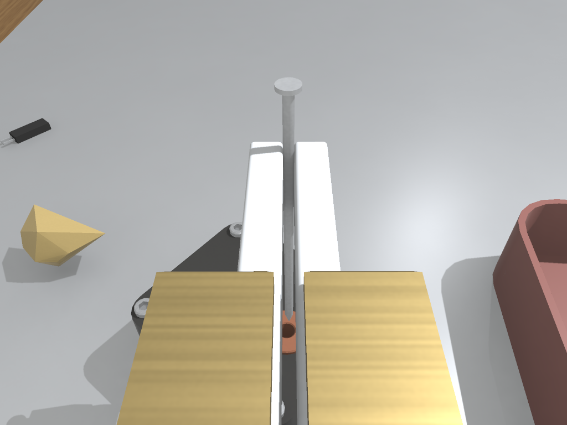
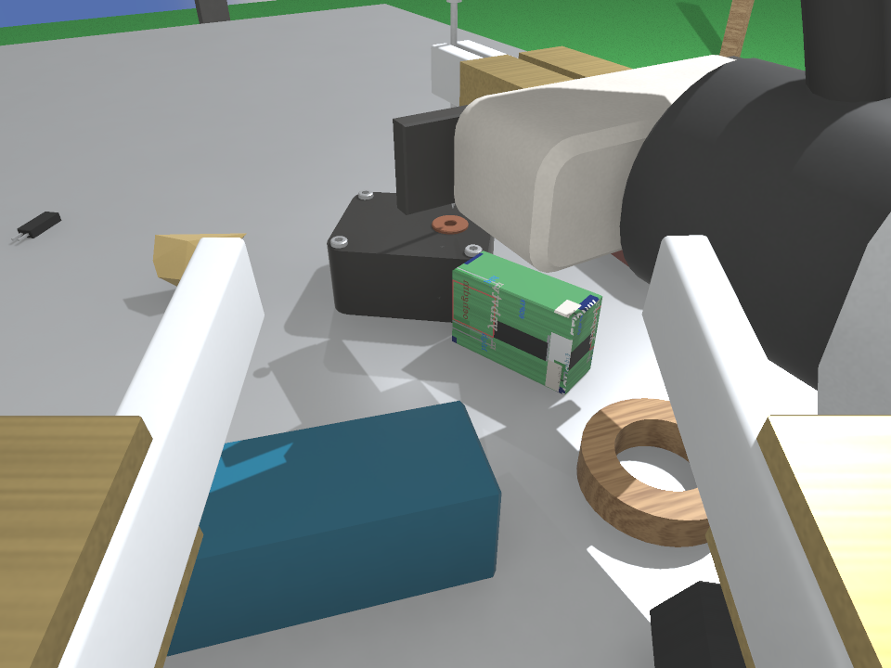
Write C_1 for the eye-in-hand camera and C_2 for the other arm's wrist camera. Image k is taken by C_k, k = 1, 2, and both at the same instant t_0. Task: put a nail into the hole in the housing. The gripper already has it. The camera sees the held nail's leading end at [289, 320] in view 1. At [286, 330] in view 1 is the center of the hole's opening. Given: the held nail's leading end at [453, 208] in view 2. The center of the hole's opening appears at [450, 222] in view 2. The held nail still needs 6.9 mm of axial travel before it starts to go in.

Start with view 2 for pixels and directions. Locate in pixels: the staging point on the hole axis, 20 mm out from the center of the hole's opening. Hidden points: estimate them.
[450, 177]
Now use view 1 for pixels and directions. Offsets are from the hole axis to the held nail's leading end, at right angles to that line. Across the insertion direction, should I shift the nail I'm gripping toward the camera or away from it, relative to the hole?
I should shift it away from the camera.
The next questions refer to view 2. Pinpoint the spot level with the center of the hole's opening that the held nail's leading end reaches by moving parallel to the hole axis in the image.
[452, 223]
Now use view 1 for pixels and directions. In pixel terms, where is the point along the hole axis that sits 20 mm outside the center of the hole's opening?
[286, 290]
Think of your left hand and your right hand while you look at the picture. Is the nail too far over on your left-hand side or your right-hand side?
It's too far over on the right-hand side.
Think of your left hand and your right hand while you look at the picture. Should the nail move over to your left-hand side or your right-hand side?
It should move over to the left-hand side.
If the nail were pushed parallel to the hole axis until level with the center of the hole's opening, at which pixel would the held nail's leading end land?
[289, 333]
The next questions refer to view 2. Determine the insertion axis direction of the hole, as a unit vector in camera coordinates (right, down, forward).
[0.00, 0.80, 0.59]
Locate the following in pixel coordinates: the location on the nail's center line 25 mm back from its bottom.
[453, 148]
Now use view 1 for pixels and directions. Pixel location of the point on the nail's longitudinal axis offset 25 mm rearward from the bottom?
[288, 266]
